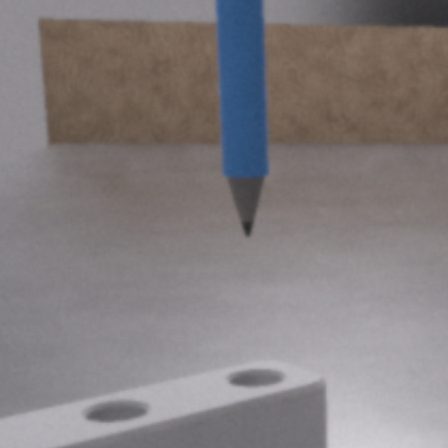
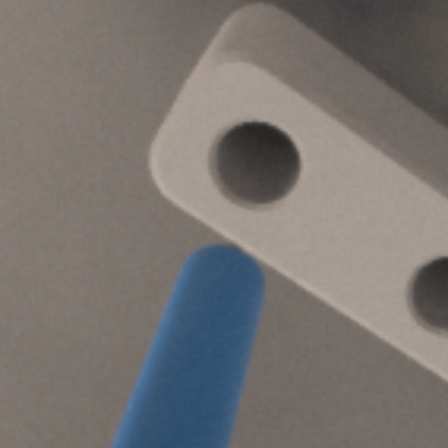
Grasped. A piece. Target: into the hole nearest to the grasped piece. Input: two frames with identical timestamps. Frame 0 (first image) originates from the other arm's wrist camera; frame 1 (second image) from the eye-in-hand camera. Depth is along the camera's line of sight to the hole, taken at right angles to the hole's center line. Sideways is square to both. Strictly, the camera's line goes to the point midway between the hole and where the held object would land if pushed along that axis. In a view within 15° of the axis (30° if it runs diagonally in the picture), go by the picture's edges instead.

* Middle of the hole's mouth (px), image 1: (256, 377)
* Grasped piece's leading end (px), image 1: (247, 236)
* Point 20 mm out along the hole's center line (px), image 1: (253, 296)
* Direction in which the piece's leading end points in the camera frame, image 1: [-0.02, 0.97, 0.24]
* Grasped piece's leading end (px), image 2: (234, 246)
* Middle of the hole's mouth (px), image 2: (257, 164)
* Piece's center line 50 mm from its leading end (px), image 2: (182, 413)
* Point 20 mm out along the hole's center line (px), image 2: (244, 206)
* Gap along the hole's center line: 34.2 mm
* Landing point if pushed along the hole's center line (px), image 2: (258, 170)
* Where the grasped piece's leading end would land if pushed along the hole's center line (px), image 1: (252, 377)
